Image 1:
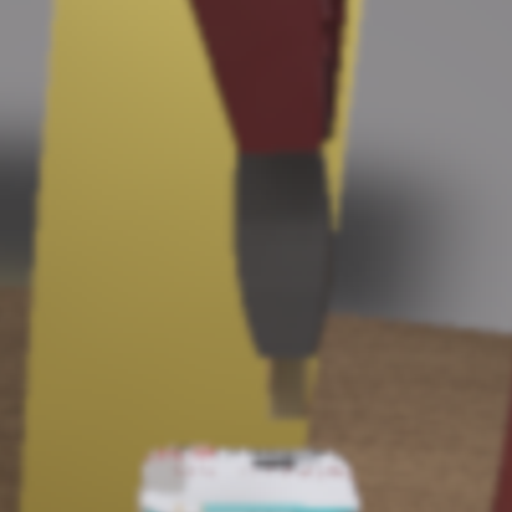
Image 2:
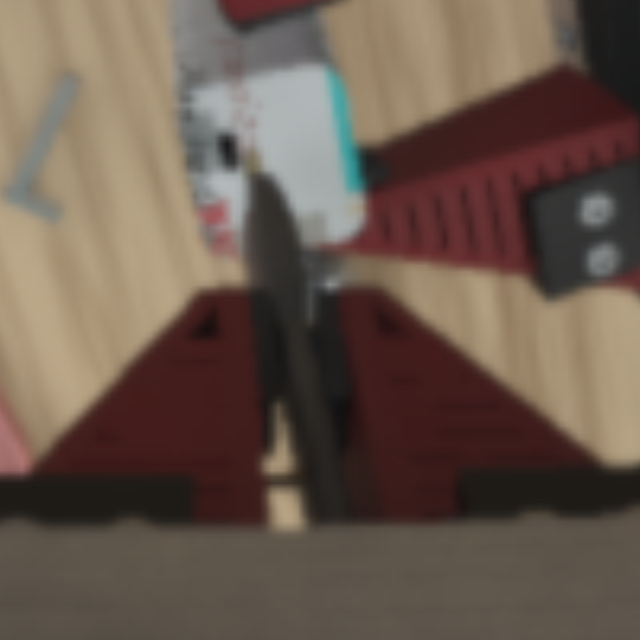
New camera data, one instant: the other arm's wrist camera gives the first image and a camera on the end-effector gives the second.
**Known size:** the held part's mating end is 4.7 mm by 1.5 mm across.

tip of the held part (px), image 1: [289, 417]
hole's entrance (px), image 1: [274, 464]
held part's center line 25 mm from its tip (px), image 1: [281, 194]
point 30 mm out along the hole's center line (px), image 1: [283, 202]
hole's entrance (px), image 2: [229, 151]
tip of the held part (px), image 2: [251, 163]
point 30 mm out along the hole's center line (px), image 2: [246, 291]
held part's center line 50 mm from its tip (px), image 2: [317, 469]
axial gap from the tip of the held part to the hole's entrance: 6 mm
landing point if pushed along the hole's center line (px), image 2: [247, 137]
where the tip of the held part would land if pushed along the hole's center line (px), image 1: [286, 471]
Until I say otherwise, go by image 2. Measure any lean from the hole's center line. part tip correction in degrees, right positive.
2
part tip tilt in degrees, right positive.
-2
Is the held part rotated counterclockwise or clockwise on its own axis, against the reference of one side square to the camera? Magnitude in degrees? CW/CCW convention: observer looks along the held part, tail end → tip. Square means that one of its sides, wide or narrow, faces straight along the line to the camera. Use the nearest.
Unclear from this view: somewhere between 27 degrees clockwise and 14 degrees counterclockwise. I'd look again from closer, or from another side.
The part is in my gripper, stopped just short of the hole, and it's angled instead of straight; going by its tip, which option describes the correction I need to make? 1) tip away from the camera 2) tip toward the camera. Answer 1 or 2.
1
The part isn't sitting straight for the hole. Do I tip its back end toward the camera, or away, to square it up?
Toward
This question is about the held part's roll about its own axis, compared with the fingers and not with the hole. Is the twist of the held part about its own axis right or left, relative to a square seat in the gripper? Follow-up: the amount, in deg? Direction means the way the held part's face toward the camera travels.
Hard to tell from this view: somewhere between 20 degrees left and 16 degrees right. A closer look or another angle would help.
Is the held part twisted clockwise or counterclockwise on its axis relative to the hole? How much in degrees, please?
Hard to tell from this view: somewhere between 26 degrees clockwise and 11 degrees counterclockwise. I'd look again from closer, or from another side.
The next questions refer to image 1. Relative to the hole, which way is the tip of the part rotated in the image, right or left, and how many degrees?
Right, 4 degrees
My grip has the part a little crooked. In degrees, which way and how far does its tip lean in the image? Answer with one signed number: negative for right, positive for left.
-4°
